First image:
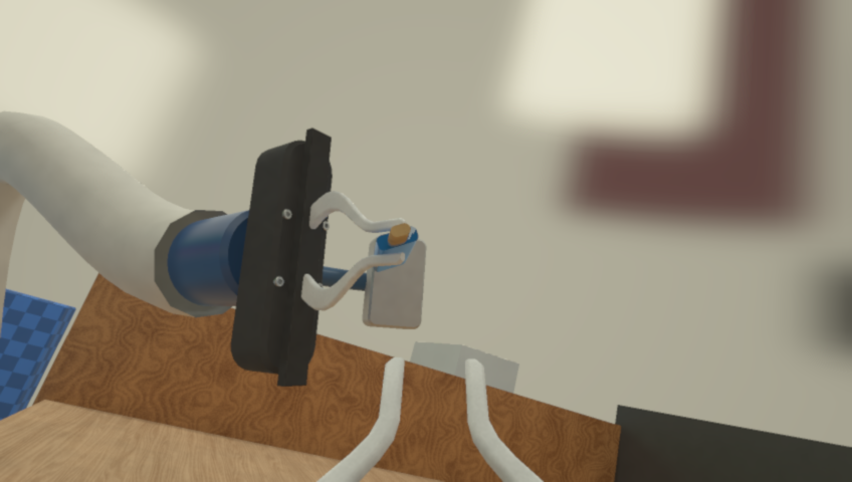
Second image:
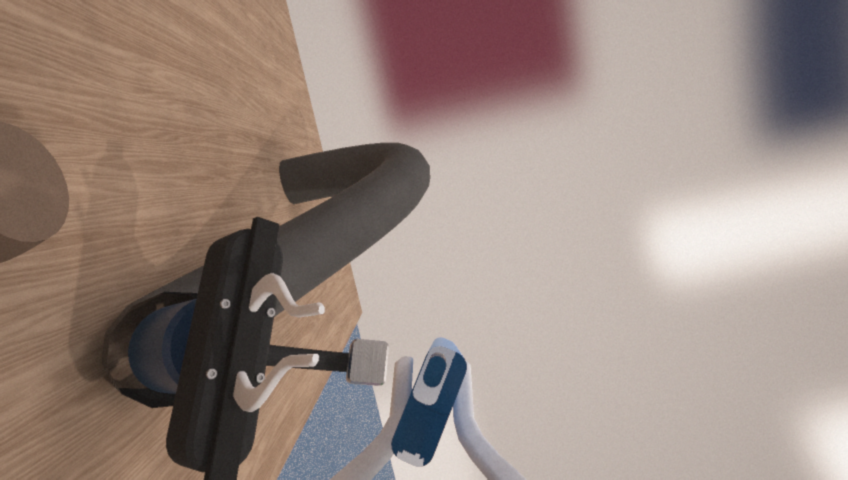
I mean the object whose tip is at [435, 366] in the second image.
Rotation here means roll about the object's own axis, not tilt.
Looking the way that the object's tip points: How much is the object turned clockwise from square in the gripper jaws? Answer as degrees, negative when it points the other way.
22
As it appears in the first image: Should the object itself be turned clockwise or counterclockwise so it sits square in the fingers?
Clockwise
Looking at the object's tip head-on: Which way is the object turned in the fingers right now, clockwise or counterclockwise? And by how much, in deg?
22° counterclockwise
